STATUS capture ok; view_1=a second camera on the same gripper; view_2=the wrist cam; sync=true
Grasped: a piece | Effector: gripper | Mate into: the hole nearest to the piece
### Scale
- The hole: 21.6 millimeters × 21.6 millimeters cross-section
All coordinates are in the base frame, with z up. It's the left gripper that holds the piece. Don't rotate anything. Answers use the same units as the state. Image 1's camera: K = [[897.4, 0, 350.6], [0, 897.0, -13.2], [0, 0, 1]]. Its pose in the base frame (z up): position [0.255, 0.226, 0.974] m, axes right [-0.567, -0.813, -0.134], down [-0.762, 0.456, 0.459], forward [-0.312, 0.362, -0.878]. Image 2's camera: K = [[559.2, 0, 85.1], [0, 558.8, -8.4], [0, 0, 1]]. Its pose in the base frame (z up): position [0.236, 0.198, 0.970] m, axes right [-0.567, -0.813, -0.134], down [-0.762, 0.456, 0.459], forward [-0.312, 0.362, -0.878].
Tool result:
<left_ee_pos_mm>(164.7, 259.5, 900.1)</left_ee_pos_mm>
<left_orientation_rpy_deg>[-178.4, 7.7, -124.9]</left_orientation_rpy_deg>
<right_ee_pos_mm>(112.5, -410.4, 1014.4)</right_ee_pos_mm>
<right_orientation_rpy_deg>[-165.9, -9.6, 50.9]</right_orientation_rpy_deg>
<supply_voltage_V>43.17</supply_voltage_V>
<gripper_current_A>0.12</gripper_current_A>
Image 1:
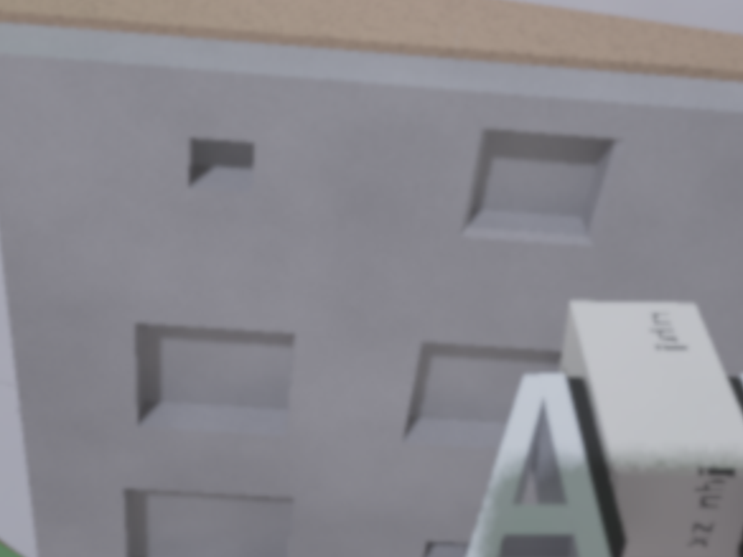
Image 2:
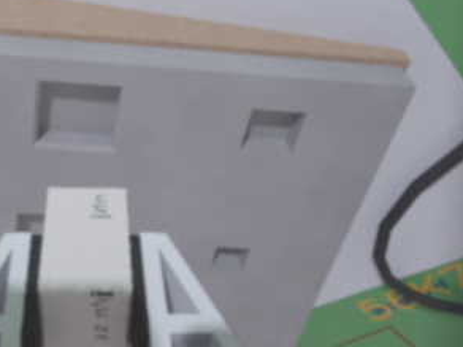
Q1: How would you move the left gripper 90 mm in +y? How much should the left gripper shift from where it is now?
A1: (0.0, 90.0, 0.0)
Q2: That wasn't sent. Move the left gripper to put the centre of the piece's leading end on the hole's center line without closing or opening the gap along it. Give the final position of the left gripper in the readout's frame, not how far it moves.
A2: (158.9, 266.3, 900.3)
